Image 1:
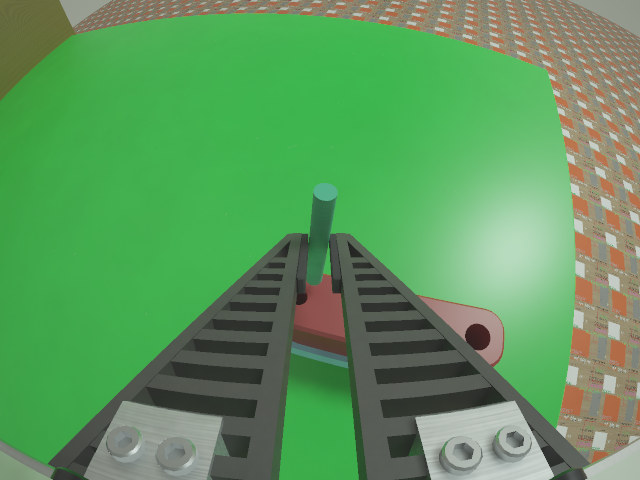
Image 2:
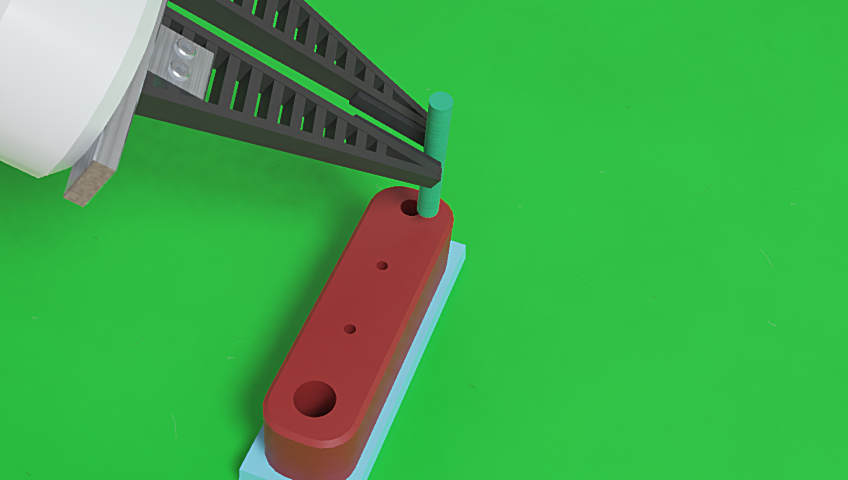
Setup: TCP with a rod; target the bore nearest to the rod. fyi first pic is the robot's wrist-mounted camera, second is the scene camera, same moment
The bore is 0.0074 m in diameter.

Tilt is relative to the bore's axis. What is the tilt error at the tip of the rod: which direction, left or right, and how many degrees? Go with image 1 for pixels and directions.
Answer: Left, 6°
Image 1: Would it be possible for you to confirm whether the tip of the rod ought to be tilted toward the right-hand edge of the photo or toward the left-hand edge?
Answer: It ought to be tilted toward the right-hand edge.
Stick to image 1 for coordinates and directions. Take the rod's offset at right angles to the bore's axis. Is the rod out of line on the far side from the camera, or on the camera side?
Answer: On the far side from the camera, 4 mm.
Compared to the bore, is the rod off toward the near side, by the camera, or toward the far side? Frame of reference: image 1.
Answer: Toward the far side, 4 mm.
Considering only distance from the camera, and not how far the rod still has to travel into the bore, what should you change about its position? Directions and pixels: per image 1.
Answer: Move it closer to the camera
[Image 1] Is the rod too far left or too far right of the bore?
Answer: right
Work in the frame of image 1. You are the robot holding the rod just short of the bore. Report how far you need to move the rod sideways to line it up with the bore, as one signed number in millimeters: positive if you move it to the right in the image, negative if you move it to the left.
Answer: -8 mm
